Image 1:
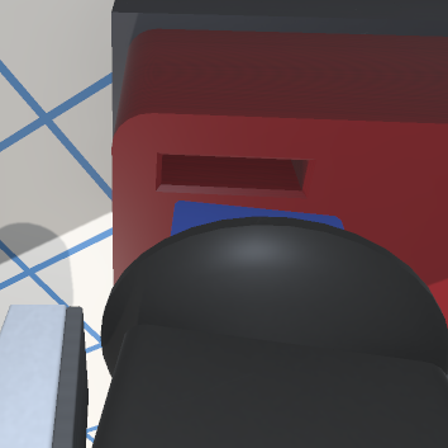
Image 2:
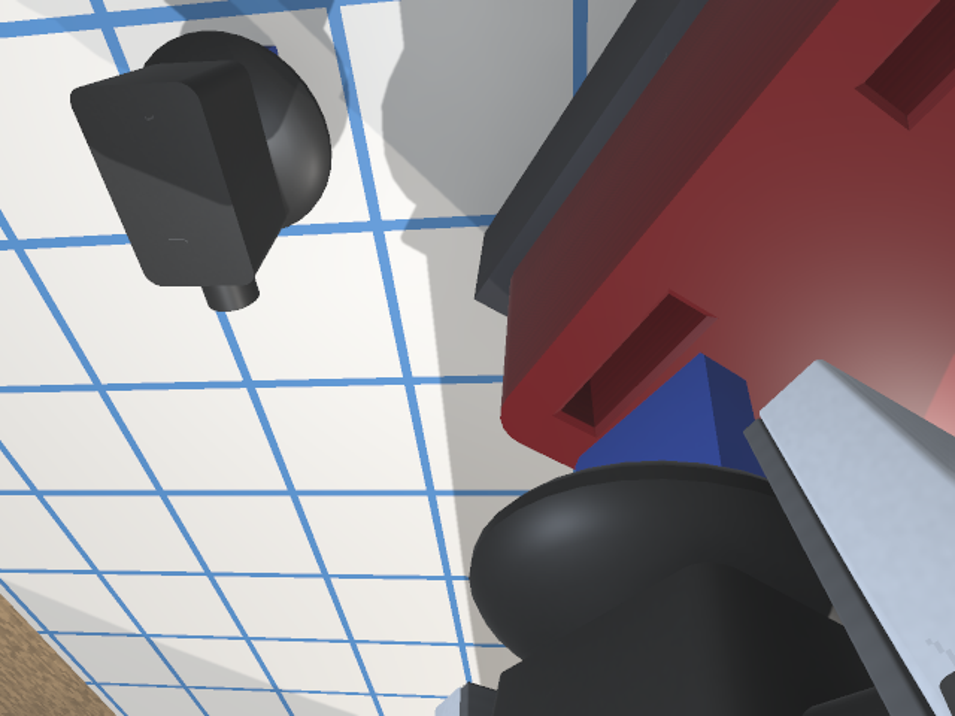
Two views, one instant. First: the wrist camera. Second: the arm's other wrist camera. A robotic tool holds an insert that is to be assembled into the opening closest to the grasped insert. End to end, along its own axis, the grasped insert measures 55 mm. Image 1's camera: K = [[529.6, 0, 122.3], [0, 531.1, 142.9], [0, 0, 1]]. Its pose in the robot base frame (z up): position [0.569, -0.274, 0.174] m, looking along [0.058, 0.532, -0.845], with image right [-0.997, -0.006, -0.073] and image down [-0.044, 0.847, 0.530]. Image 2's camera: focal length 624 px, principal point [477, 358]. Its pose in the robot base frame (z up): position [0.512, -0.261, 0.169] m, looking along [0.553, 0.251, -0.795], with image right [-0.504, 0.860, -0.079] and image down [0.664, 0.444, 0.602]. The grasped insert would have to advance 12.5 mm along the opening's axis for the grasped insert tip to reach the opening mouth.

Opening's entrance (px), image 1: [233, 175]
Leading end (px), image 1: [253, 223]
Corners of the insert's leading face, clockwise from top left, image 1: [179, 200], [335, 216], [327, 246], [177, 230]
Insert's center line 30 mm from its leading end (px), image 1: [266, 379]
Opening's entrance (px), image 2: [629, 370]
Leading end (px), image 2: [652, 419]
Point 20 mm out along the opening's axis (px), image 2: [647, 467]
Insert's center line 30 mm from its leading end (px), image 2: [663, 635]
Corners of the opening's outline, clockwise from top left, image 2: [669, 297], [708, 319], [595, 432], [560, 414]
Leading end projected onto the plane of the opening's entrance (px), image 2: [640, 363]
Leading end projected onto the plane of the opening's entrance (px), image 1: [244, 178]
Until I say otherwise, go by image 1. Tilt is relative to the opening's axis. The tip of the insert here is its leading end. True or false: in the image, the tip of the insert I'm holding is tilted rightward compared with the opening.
True
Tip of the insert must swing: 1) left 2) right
1
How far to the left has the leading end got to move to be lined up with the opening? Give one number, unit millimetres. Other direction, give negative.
2
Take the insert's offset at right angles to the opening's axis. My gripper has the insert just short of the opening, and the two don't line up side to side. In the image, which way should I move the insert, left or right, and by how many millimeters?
Left, 2 mm
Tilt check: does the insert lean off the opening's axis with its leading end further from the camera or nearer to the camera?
Further
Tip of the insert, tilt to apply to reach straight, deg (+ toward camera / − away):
5°
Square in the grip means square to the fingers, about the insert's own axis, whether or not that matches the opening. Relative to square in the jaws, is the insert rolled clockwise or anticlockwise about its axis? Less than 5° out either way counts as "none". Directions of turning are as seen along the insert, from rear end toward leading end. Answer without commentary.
none
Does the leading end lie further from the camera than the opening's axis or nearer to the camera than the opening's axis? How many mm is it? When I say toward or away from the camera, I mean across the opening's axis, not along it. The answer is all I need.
Further, 1 mm
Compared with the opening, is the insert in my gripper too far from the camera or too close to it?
It's too far from the camera.
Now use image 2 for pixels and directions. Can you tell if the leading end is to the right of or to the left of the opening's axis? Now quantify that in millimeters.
Right, 2 mm
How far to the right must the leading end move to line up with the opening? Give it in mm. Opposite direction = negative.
-2
